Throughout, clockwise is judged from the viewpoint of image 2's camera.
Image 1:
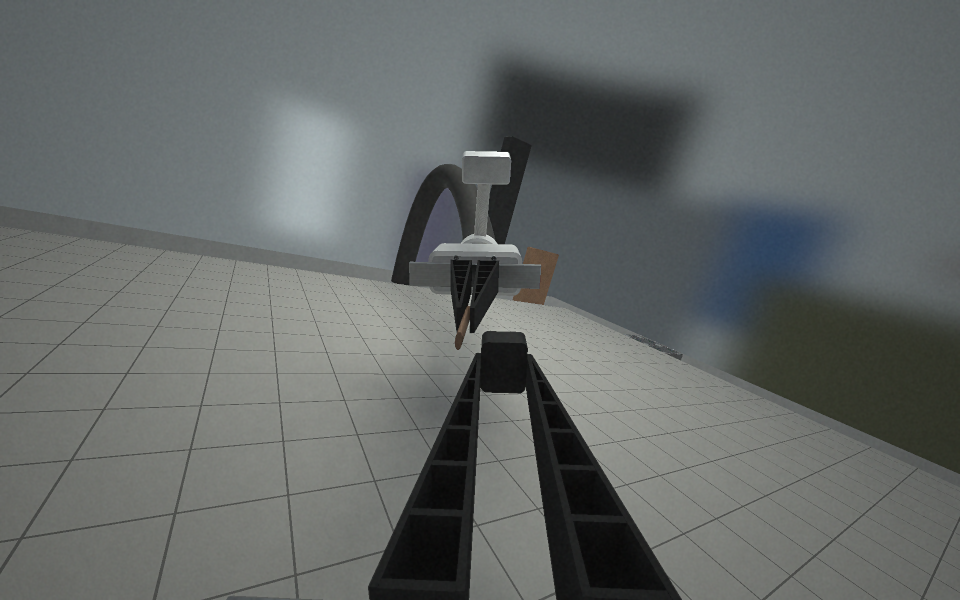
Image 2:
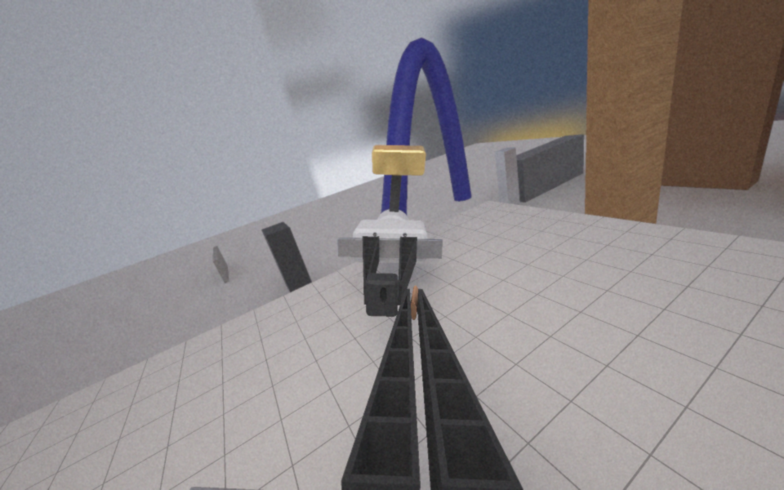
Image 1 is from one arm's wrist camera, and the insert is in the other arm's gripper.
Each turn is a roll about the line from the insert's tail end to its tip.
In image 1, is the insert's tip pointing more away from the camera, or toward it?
toward
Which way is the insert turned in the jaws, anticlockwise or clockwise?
anticlockwise
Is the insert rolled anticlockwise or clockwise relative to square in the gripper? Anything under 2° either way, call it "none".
anticlockwise
